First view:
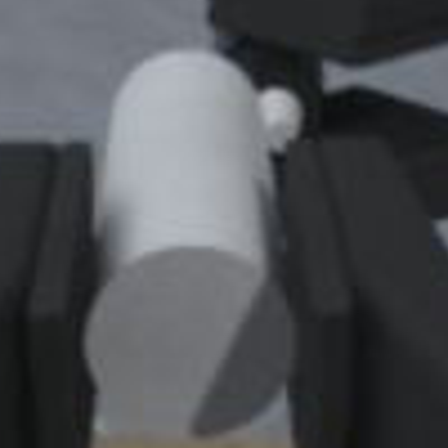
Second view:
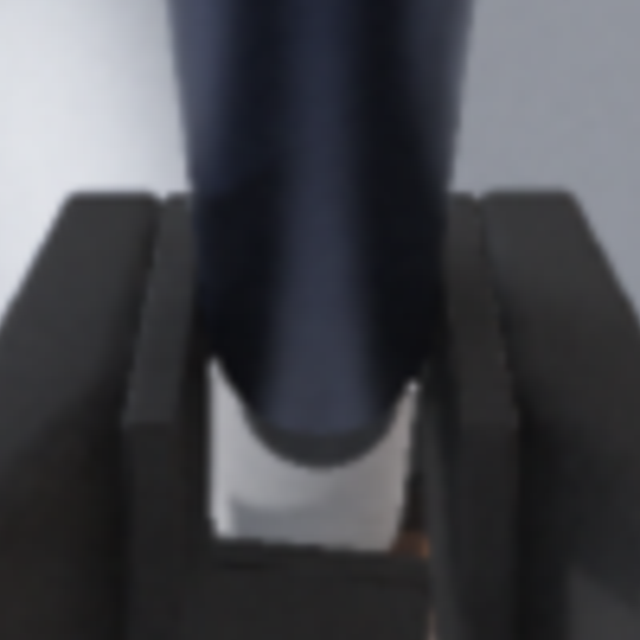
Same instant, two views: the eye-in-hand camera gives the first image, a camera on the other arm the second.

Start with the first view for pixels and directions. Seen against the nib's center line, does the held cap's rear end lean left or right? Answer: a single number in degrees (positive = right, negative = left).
0.0

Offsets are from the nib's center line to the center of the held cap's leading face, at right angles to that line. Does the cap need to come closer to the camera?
No.

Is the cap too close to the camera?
Yes.
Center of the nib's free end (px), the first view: (279, 136)
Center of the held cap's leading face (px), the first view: (187, 122)
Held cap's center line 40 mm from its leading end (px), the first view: (190, 293)
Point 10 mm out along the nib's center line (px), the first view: (286, 171)
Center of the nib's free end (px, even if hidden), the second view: (320, 425)
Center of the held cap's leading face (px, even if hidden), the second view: (304, 284)
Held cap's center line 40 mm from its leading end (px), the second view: (307, 469)
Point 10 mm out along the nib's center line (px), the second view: (320, 473)
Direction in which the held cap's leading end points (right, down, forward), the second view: [0.00, -0.45, -0.89]
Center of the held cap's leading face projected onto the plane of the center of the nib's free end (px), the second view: (304, 278)
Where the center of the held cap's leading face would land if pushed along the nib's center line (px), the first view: (187, 119)
